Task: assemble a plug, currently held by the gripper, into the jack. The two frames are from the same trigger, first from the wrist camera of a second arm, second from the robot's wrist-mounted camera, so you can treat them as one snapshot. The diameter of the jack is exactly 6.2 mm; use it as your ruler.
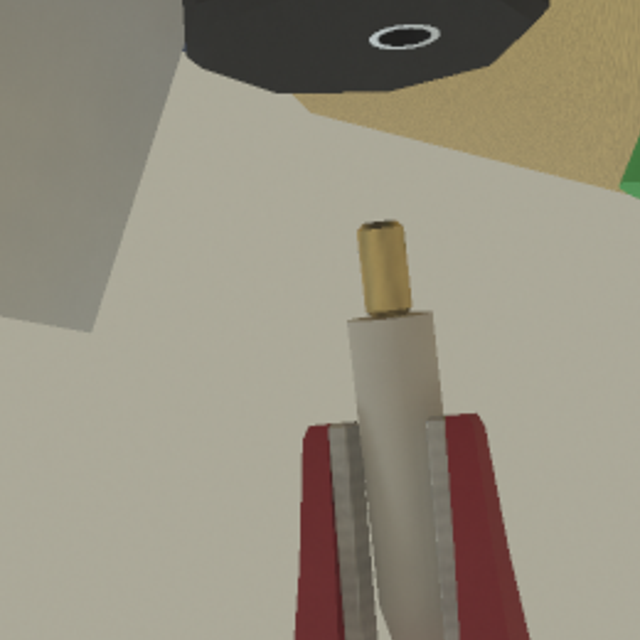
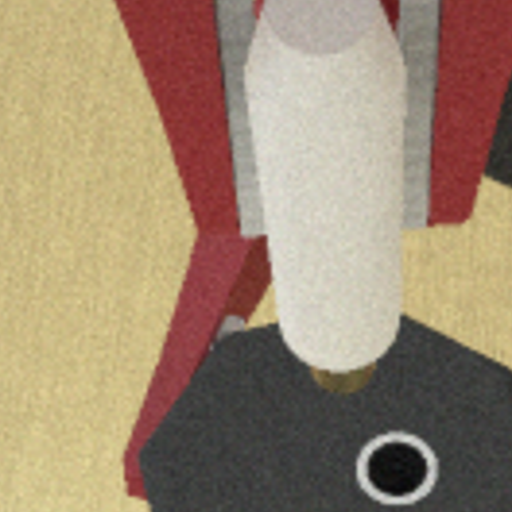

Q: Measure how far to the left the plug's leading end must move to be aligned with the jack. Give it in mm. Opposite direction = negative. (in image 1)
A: -4.6

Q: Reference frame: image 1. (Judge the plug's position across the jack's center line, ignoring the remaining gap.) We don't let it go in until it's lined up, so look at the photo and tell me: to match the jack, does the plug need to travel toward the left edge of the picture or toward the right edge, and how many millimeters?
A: Toward the right edge, 4.6 mm

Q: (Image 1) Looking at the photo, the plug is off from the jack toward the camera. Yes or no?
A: No

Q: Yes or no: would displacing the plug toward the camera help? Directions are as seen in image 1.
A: Yes

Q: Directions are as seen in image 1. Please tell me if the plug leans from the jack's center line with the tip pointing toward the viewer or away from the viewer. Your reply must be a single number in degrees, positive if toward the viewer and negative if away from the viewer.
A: 8

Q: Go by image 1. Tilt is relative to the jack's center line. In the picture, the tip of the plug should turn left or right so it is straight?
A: right

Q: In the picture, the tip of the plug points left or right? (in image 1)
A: left
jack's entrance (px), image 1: (404,36)
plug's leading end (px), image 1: (379,221)
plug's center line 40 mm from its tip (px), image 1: (416,560)
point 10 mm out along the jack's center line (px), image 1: (411,122)
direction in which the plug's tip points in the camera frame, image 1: [-0.11, -0.99, -0.06]
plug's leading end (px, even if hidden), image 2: (343,368)
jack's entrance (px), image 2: (396,469)
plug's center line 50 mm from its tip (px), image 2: (321,24)
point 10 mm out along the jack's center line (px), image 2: (398,418)
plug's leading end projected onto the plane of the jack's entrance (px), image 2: (346,478)
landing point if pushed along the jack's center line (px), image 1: (365,47)

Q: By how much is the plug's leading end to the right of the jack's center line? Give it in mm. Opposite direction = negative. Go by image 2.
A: -5.1
